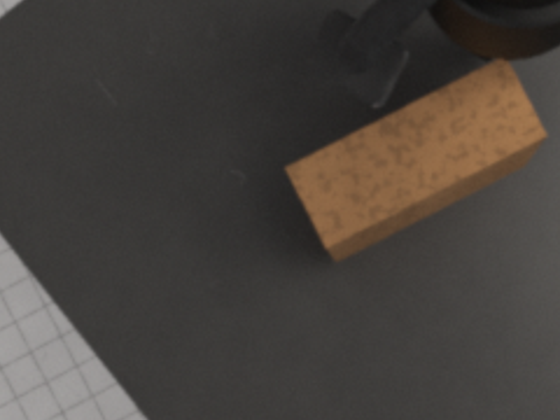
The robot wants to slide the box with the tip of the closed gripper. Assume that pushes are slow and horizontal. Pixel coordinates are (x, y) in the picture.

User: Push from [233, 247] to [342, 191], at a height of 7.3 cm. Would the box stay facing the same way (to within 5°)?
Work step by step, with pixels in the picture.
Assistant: In the picture, it goes mostly right.
The center of mass is at [414, 167]. Projected to the push's height, it's at [415, 155].
The push's line passes through the center of mass.
Pushing right, through the center of mass, slides it with almost no turn.
Answer: Yes.
